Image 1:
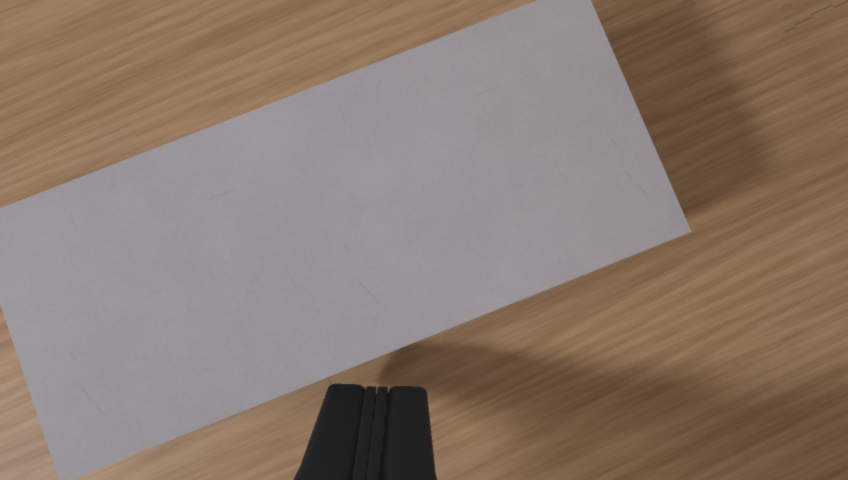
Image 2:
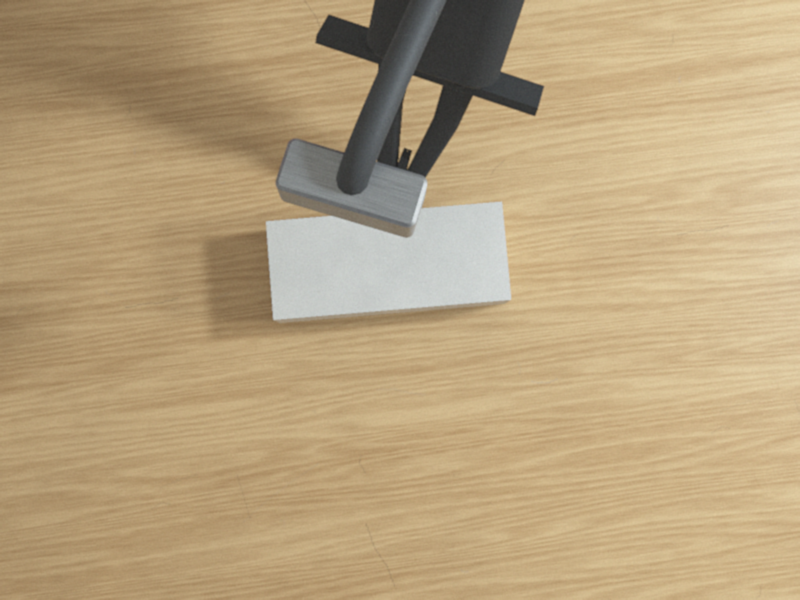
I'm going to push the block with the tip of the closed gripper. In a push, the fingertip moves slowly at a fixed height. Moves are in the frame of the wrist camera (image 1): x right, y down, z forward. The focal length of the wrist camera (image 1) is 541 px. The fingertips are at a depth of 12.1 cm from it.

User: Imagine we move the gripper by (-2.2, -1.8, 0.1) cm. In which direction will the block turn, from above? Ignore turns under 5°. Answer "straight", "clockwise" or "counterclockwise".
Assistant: clockwise

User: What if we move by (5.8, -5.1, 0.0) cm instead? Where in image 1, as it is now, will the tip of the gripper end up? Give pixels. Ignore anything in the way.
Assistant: (637, 173)
